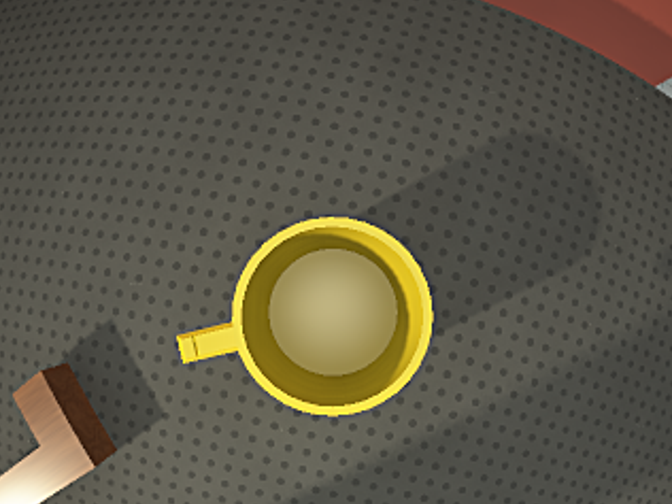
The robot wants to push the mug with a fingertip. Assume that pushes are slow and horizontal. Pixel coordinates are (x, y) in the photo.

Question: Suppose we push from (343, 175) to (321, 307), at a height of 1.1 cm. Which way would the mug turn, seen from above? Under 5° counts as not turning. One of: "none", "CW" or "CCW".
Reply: none
